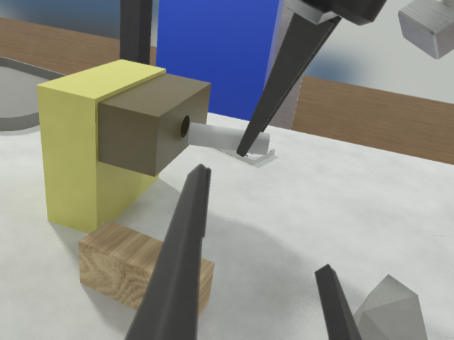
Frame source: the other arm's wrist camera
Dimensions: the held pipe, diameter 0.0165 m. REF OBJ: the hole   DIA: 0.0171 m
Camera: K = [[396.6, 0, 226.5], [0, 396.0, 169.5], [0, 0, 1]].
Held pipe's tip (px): (189, 133)
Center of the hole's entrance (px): (185, 126)
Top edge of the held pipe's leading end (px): (191, 122)
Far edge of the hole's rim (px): (188, 127)
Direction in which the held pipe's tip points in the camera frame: [-0.99, -0.14, -0.02]
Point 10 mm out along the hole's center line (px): (197, 129)
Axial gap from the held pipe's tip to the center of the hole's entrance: 3.9 mm
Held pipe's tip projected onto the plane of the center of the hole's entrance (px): (184, 132)
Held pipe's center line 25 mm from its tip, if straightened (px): (221, 141)
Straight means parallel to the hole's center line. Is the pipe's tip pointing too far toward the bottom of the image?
Yes
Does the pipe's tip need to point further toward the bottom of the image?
No
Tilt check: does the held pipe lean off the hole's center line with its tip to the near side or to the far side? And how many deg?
13 degrees to the near side
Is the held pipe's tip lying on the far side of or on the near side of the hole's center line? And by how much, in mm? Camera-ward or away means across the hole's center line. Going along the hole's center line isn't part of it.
Unclear from this view: somewhere between 3.0 mm to the near side and 7.0 mm to the far side. I'd look again from closer, or from another side.
